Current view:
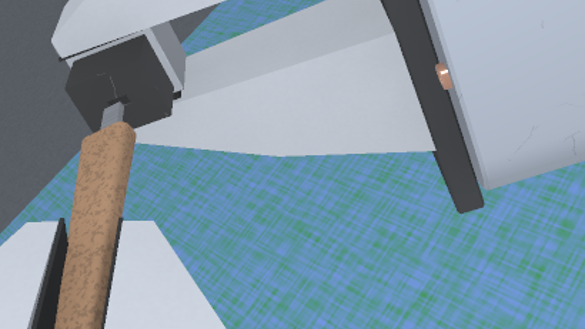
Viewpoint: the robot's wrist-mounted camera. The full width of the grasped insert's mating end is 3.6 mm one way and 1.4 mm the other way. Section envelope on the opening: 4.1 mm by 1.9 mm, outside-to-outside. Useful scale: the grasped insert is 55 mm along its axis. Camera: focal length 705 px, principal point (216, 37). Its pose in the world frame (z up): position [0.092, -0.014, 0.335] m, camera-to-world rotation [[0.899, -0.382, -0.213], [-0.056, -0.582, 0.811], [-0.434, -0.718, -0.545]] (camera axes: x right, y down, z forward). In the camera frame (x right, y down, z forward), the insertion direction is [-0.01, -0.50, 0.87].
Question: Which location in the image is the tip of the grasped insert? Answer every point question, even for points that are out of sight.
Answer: (114, 107)

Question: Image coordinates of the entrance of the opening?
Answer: (118, 102)

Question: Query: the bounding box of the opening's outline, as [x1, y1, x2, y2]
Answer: [106, 95, 130, 109]

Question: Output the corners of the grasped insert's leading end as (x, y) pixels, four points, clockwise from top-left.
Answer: (104, 109), (120, 101), (124, 106), (108, 114)

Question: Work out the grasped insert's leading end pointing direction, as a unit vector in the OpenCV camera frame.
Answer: [-0.02, -0.54, 0.84]

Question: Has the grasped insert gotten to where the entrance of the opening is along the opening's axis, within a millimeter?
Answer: No

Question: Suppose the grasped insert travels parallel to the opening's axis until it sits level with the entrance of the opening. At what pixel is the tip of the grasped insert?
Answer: (116, 98)

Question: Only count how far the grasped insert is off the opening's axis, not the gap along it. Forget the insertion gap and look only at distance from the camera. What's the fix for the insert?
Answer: Move it away from the camera.

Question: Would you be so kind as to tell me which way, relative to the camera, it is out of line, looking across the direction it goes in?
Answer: Toward the camera

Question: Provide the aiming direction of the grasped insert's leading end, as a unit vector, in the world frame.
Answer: [0.01, 1.00, -0.06]

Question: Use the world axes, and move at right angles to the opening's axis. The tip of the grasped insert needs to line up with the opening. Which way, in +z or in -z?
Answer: -z

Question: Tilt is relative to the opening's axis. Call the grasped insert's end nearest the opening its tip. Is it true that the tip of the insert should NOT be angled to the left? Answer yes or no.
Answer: yes

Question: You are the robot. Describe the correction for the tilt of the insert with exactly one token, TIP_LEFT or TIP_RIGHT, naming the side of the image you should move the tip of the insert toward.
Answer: TIP_RIGHT

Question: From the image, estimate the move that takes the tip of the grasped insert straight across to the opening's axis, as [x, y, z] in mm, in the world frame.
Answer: [-0.1, -0.1, -1.1]

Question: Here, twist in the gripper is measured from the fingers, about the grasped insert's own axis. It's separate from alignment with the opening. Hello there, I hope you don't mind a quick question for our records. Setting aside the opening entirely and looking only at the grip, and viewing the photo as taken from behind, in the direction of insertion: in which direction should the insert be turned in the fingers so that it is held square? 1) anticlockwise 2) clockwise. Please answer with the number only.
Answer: 2

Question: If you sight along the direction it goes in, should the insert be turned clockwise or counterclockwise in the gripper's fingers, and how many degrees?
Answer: Clockwise, 30 degrees

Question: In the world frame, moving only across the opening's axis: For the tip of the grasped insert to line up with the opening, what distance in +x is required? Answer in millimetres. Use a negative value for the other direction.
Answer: -0.1

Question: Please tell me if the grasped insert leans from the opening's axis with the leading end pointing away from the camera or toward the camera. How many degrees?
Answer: Toward, 3°

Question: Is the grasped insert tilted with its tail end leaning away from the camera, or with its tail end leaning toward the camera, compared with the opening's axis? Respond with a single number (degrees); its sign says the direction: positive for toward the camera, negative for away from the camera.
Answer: -3

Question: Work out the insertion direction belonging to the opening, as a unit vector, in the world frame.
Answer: [0.00, 0.99, -0.11]
